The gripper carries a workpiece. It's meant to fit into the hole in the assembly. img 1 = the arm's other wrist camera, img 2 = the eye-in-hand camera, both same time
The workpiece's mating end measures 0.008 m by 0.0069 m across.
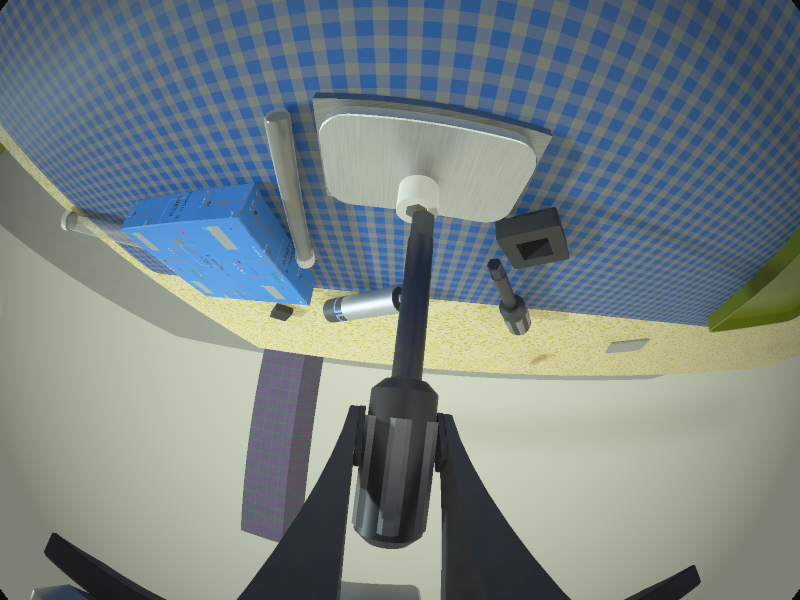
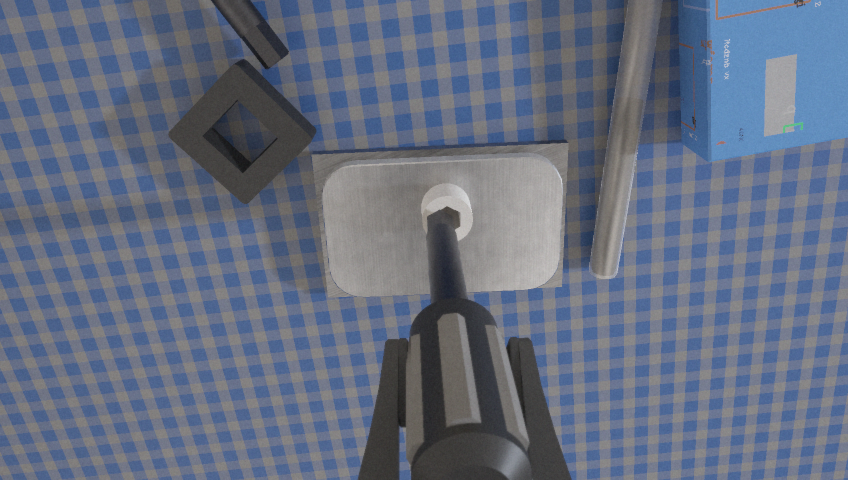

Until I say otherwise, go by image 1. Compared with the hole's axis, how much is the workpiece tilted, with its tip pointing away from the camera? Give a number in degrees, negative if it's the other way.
1

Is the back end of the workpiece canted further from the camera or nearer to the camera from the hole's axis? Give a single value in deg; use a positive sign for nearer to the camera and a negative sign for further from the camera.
1

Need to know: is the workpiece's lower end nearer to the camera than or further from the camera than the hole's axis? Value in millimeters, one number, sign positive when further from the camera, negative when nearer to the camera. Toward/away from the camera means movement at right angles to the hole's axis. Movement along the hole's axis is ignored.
0

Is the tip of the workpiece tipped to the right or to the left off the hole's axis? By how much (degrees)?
1° right

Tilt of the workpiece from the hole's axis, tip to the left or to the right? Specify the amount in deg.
1° right
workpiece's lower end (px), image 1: [423, 216]
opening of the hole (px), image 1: [416, 211]
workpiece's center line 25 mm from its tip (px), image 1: [416, 283]
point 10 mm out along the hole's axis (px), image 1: [414, 236]
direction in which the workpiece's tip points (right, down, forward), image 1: [0.11, -0.91, 0.40]
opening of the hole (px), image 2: [447, 220]
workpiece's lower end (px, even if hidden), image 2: [439, 222]
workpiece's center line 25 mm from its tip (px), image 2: [444, 263]
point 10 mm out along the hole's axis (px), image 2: [449, 234]
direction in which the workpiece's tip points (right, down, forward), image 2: [-0.03, -0.42, 0.91]
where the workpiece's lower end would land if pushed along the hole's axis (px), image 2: [439, 220]
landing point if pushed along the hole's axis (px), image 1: [423, 212]
